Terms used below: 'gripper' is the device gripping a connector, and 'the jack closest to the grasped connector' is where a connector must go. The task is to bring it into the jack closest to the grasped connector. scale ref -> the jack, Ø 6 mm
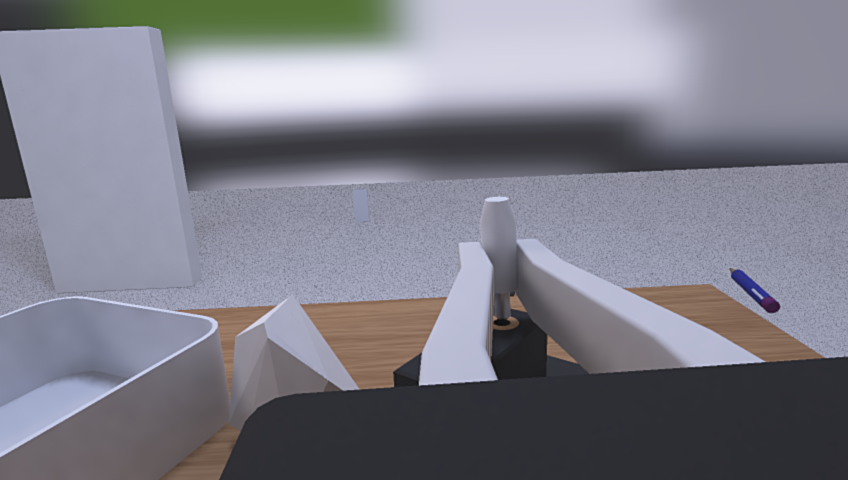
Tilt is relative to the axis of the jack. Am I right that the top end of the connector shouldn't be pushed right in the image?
No
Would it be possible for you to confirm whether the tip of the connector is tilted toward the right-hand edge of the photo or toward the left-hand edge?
It is tilted toward the right-hand edge.
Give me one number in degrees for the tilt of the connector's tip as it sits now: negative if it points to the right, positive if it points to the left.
-3°
